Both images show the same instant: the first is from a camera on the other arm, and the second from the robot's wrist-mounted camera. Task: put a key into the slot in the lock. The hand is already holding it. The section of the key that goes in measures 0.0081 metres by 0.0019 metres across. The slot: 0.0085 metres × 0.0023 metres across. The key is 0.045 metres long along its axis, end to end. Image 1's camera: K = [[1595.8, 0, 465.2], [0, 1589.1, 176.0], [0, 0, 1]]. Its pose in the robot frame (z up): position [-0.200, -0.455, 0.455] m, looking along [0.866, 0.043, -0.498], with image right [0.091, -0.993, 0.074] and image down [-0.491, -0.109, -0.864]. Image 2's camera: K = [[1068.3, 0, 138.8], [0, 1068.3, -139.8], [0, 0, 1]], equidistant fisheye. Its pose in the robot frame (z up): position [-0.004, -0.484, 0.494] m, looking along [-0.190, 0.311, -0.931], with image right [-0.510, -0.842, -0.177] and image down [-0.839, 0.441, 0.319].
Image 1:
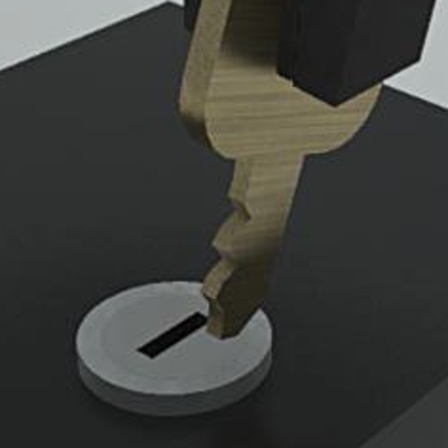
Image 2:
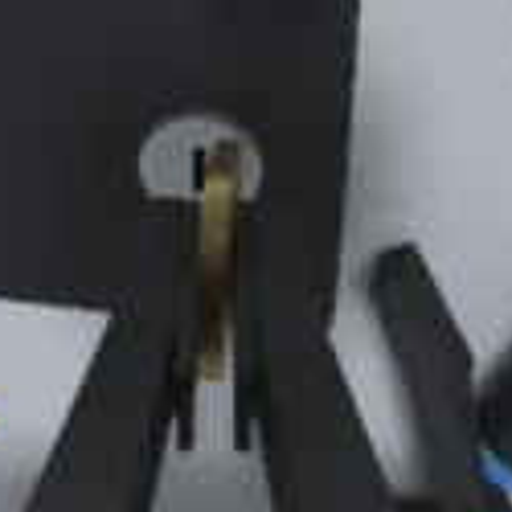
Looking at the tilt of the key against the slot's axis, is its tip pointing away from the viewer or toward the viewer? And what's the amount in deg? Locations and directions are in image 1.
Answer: 13° toward

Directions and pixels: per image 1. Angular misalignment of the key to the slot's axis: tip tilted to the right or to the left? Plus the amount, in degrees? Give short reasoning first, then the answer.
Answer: Tip at x=221, y=334
20 mm back along its center line: x=275, y=135
If it were straight, that would be at x=221, y=149
The difference has a component of 55.7 px to the right
At about 11.28 px/mm, that's 55.7 / 11.28 = 4.9 mm
Its back end leans asin(4.9 / 20) = 14° that way, so its tip points to the left
Answer: 14° left

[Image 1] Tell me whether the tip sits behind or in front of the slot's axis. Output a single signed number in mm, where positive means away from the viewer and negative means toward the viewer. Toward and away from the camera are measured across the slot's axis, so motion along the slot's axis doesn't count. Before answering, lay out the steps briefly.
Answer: Image 1: tip at x=221, y=334, slot at x=175, y=335
Image 2: tip at x=236, y=183, slot at x=199, y=170
Let g be the gap along the axis, d the offset away from image 1's camera, and s the offset to the right in image 1
s ≈ 4.4 mm
In image 1 it looks -0.1 mm out along the axis: 0.81 g + 0.58 d - 0.01 s = -0.1
In image 2 it looks 0.7 mm out along the axis: 0.59 g - 0.48 d - 0.65 s = 0.7
Solving: g = 2.8 mm, d = -4.0 mm
Answer: -4.0

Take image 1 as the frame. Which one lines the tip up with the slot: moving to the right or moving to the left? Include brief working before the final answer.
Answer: Tip at x=221, y=334, slot at x=175, y=335
Gap along the axis ≈ 2.8 mm
Pushed straight in, it lands at x=221, y=358
Its miss has a component of 46.2 px to the right
Scale that way ≈ 10.6 px/mm
Offset = 46.2 / 10.6 = 4.4 mm
Answer: left

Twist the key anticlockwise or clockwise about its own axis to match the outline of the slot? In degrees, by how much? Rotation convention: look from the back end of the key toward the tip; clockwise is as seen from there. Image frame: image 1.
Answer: 0°

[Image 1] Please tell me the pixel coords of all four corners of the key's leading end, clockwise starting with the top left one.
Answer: x=205, y=332, x=222, y=328, x=237, y=336, x=220, y=340

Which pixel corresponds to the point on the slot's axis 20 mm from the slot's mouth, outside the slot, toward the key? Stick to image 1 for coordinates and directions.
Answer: x=171, y=155

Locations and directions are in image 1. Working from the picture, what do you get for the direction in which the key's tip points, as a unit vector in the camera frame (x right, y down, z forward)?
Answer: [-0.28, 0.93, 0.24]

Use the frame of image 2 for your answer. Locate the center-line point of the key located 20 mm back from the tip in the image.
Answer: x=226, y=226

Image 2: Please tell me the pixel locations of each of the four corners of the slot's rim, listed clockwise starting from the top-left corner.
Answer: x=192, y=147, x=207, y=148, x=207, y=193, x=192, y=192

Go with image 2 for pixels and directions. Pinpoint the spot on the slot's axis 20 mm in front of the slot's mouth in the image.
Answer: x=180, y=254

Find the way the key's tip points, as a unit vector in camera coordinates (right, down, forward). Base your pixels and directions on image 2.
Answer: [0.15, 0.01, 0.99]

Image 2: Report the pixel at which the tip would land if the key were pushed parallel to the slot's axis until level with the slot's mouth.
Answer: x=238, y=172

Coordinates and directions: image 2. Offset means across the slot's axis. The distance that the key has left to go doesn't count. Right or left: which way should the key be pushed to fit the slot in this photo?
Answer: It should be pushed to the left.

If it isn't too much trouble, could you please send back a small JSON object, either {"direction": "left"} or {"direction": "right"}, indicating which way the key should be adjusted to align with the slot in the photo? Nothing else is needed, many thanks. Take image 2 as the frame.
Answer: {"direction": "left"}
